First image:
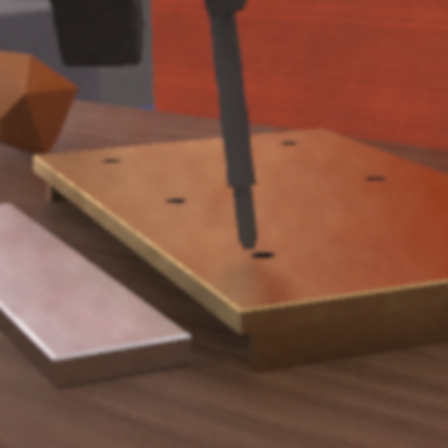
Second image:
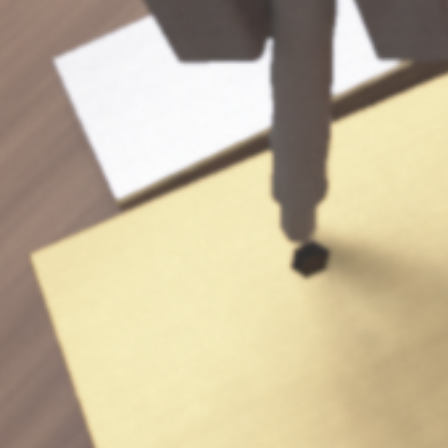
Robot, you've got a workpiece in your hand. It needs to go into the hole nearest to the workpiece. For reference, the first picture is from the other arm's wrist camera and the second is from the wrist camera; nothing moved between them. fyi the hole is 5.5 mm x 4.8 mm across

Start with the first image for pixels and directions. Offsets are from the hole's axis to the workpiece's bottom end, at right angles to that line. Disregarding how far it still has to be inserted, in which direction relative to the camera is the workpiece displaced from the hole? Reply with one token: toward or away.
toward

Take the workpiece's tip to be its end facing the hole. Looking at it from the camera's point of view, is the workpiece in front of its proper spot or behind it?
front

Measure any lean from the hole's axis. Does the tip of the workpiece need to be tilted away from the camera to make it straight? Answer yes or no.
yes

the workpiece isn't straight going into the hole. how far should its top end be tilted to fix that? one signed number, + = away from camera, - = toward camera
-14.3°

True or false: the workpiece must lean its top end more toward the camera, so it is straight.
True

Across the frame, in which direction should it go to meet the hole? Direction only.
right

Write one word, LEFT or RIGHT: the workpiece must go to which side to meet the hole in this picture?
RIGHT

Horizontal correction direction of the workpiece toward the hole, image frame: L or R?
R

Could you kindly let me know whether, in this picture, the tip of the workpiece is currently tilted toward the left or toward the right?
The tip is tilted toward the right.
